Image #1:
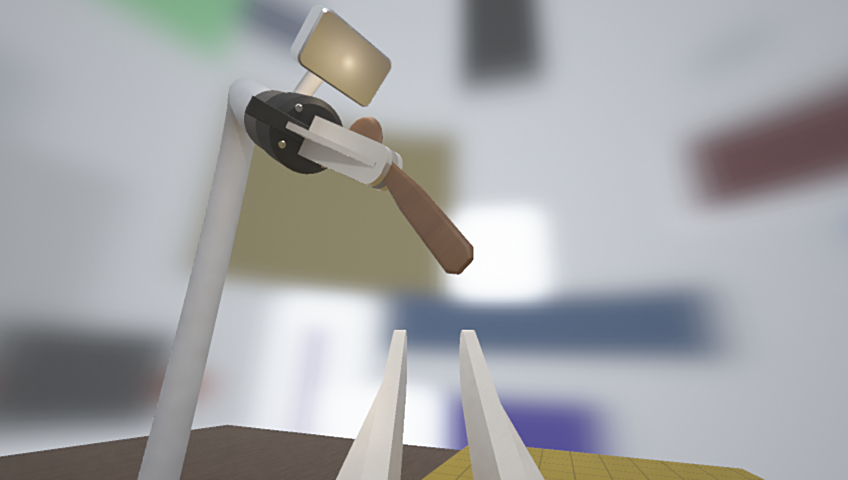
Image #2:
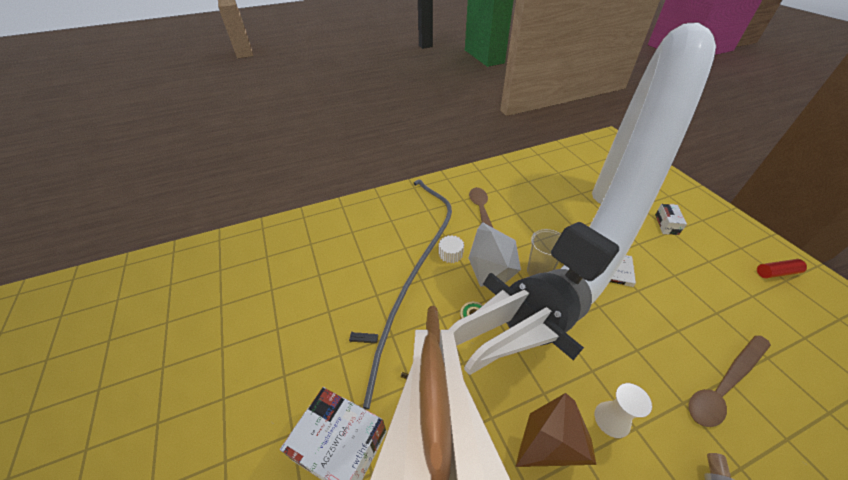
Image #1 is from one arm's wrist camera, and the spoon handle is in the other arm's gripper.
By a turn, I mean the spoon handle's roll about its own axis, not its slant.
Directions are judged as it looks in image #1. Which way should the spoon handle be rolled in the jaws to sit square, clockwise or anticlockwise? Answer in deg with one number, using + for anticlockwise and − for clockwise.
4

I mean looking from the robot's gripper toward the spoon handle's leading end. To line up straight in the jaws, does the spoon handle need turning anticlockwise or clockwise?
Clockwise
